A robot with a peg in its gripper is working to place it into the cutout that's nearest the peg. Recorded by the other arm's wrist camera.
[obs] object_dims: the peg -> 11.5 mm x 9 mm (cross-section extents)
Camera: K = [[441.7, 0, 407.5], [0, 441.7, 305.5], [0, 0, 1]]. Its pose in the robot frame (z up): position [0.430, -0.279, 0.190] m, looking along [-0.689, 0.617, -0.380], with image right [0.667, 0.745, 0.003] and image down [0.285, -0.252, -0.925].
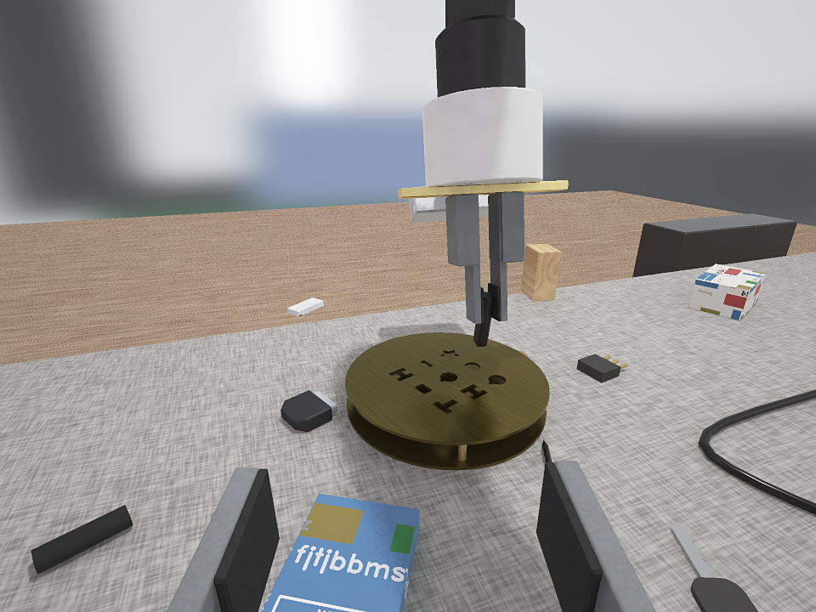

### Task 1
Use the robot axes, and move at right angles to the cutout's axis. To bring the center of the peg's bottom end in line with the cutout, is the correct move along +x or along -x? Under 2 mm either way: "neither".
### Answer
-x
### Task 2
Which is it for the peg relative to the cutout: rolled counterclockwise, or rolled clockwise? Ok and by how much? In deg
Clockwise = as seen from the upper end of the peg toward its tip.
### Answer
Can't tell exactly from this view: probably between 42.0 degrees clockwise and 12.0 degrees clockwise. A closer look or another angle would help.
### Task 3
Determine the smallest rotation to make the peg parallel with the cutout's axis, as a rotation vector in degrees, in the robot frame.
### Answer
[2, -4, 0]
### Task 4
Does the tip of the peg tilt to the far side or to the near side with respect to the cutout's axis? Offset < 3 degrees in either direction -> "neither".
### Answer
neither
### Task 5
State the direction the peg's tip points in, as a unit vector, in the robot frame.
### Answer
[-0.07, -0.03, -1.00]
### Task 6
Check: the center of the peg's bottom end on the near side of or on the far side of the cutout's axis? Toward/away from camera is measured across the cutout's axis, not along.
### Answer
Near side
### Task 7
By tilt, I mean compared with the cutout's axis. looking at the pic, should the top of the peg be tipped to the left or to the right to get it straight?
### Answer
left
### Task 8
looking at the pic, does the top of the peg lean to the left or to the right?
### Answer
right
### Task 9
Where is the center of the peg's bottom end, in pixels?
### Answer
(479, 342)
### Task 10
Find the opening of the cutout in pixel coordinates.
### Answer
(472, 366)
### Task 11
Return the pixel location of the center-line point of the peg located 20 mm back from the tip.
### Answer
(483, 318)
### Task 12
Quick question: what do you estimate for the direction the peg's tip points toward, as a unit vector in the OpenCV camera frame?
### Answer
[-0.07, 0.91, 0.41]
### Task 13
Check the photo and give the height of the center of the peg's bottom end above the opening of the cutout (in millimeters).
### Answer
22
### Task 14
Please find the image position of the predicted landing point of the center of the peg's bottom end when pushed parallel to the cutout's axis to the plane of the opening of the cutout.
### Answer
(477, 369)
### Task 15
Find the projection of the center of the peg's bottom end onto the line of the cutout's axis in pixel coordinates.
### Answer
(473, 340)
